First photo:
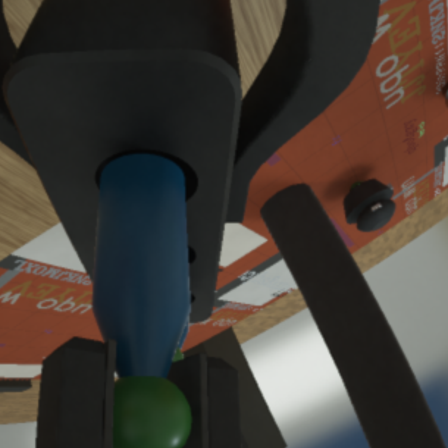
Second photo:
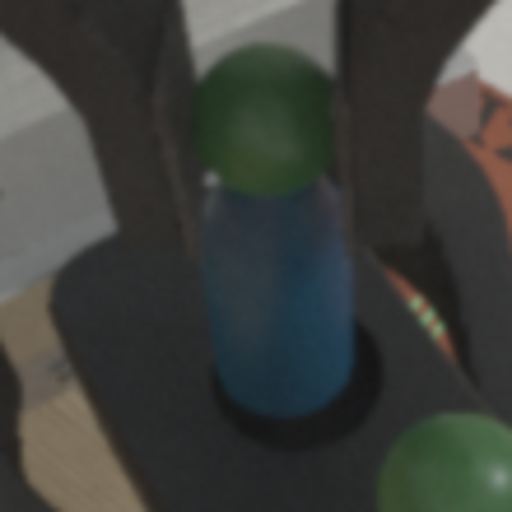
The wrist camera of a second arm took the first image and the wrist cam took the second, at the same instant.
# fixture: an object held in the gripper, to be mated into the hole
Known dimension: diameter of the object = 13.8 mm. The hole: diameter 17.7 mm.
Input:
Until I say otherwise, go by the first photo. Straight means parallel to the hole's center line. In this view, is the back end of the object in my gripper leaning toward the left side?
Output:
No
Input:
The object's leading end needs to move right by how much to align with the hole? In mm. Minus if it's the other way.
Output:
+0.7
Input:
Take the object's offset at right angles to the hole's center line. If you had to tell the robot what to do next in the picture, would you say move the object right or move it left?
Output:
I'd say move it right.
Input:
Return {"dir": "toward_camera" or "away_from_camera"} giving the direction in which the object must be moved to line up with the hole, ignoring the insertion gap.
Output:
{"dir": "away_from_camera"}
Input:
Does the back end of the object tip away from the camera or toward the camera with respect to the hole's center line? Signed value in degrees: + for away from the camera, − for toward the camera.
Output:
0
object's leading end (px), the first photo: x=142, y=178
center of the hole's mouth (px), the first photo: x=146, y=182
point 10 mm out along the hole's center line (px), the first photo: x=142, y=234
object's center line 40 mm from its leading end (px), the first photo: x=143, y=435
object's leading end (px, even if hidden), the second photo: x=284, y=359
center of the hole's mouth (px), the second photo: x=297, y=373
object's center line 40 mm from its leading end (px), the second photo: x=265, y=100
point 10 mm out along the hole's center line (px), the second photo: x=289, y=323
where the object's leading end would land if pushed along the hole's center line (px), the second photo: x=284, y=361
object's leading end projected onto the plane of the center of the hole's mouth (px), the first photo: x=142, y=175
